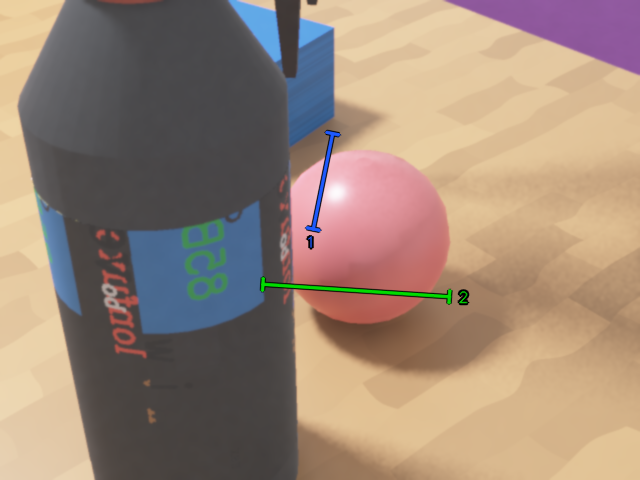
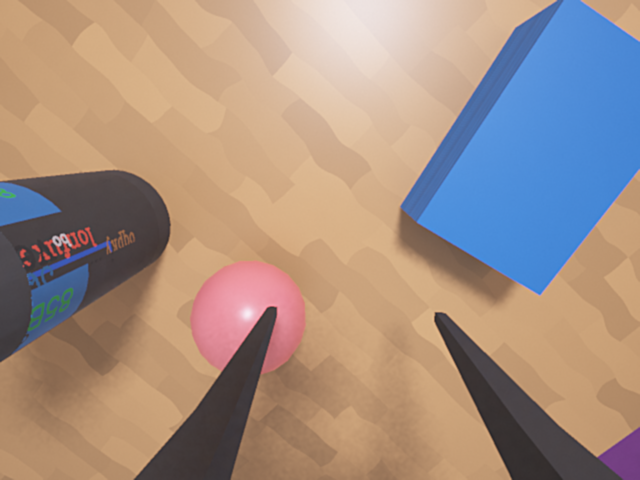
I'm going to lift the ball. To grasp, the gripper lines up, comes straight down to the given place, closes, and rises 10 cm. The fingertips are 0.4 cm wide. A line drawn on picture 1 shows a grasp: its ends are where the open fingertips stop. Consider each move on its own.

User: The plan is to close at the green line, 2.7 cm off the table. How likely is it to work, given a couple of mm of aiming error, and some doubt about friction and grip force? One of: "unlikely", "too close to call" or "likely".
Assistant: unlikely

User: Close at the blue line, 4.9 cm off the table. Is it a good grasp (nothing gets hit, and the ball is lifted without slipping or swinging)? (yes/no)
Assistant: no

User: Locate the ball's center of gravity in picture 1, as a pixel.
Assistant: [362, 236]
